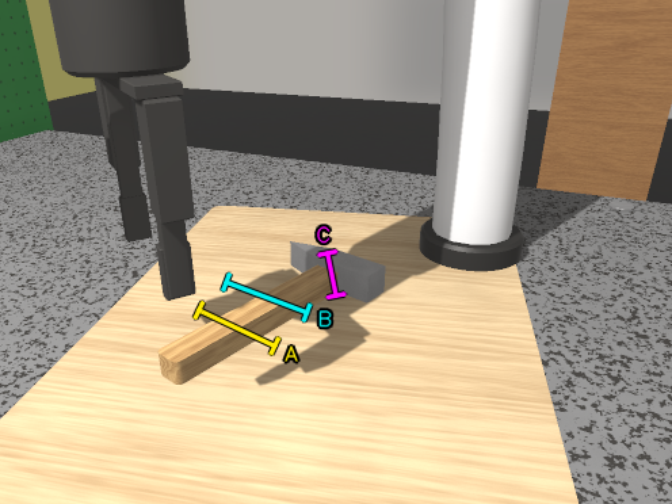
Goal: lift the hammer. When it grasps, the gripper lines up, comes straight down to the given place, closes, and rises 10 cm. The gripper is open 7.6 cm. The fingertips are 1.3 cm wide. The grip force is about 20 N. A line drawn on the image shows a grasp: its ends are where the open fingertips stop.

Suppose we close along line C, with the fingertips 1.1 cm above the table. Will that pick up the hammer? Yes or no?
Yes
